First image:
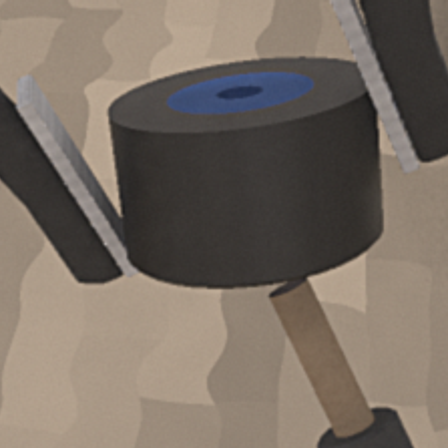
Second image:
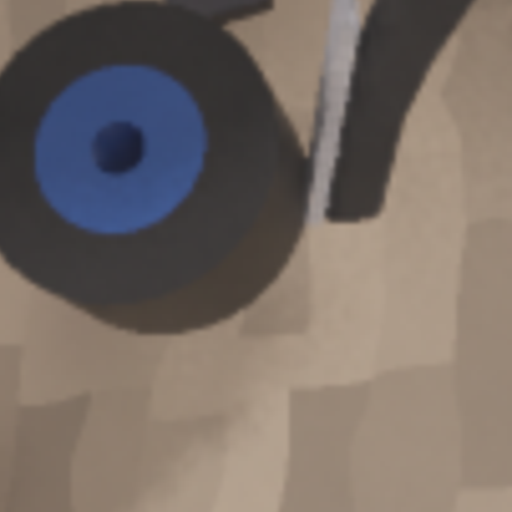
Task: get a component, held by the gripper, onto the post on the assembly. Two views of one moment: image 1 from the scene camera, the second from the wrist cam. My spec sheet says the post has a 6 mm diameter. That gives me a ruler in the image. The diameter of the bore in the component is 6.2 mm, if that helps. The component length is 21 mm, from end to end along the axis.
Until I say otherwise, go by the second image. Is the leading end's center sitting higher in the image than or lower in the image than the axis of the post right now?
lower
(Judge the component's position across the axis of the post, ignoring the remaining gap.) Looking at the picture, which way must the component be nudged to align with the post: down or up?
Up
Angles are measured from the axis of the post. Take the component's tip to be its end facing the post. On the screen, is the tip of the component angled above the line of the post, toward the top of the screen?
No
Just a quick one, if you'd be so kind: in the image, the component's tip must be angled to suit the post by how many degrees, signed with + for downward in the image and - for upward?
-6°
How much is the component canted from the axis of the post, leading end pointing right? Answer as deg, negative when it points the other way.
21
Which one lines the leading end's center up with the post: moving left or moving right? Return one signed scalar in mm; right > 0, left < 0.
-1.9
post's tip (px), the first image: (288, 286)
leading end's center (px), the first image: (253, 242)
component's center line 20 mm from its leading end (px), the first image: (240, 100)
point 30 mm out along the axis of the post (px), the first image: (193, 90)
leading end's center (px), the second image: (168, 196)
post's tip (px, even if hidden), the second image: (148, 195)
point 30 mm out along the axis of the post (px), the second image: (171, 150)
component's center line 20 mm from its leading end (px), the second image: (121, 150)
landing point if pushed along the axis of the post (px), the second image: (162, 205)
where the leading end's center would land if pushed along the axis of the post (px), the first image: (276, 289)
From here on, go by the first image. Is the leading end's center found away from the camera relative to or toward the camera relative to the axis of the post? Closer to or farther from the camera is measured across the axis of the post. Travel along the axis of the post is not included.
away
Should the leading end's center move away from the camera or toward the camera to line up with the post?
toward
